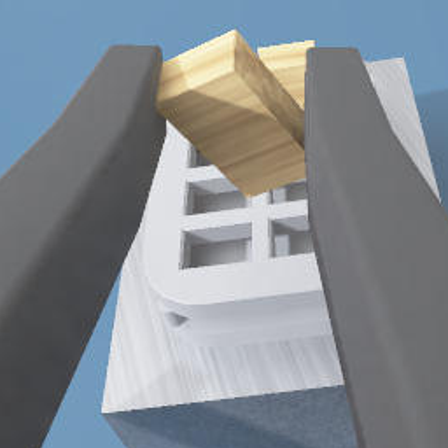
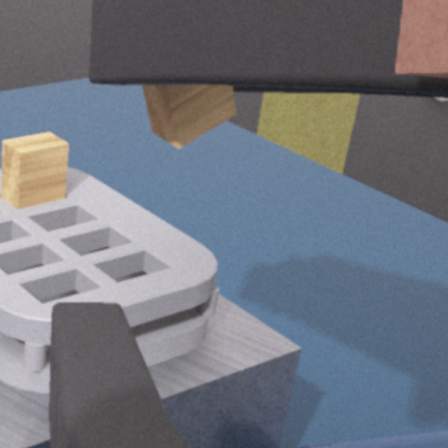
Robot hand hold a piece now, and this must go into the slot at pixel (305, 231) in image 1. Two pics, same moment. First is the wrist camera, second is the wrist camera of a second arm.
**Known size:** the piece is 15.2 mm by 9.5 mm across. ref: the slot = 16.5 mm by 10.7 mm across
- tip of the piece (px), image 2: [194, 124]
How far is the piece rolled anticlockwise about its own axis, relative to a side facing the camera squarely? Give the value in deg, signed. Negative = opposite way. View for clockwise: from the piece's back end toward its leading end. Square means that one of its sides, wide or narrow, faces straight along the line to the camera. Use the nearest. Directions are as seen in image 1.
-31
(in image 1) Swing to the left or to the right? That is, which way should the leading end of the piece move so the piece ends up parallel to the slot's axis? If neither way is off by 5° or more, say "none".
left
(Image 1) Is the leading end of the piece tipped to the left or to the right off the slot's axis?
right
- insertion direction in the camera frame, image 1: [0.15, 0.75, 0.65]
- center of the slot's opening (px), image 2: [132, 263]
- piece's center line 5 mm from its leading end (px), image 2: [190, 104]
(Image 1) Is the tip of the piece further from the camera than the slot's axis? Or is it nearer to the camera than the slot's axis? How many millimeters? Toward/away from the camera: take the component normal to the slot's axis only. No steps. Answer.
14.4 mm nearer
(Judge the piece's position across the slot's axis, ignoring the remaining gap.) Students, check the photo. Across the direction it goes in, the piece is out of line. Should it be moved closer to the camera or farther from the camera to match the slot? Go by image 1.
Farther
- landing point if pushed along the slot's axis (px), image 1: [313, 286]
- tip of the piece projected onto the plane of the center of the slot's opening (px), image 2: [172, 288]
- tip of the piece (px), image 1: [284, 165]
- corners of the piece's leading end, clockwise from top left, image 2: [152, 133], [208, 99], [236, 115], [179, 149]
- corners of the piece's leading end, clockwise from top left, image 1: [249, 158], [320, 131], [323, 171], [249, 199]
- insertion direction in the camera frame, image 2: [-0.04, 0.85, 0.52]
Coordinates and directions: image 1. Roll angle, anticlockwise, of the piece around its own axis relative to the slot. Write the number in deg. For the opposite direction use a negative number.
-2
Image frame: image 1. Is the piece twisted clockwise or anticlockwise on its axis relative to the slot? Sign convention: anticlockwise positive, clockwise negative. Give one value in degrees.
-2
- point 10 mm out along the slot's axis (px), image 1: [299, 205]
